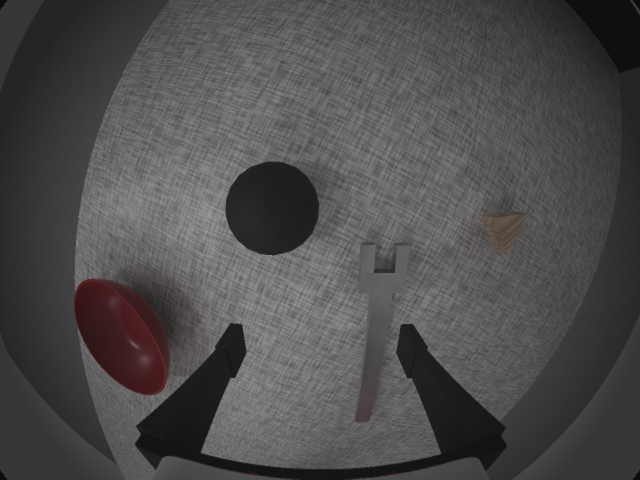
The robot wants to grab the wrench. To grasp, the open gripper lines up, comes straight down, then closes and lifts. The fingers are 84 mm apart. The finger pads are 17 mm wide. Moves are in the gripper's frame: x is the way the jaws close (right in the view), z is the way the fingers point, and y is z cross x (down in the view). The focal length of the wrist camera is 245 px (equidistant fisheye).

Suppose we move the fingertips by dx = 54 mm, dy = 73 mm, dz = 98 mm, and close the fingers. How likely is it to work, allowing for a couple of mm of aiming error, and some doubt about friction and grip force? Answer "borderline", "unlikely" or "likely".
likely

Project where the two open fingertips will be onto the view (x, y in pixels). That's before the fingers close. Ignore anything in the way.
(333, 346) and (412, 341)

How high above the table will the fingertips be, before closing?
7 mm

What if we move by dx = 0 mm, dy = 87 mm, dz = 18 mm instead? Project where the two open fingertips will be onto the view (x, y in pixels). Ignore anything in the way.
(267, 413) and (374, 414)

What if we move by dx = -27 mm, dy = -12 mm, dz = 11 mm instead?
(204, 307) and (348, 312)

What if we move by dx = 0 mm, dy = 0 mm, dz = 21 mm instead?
(254, 321) and (388, 321)
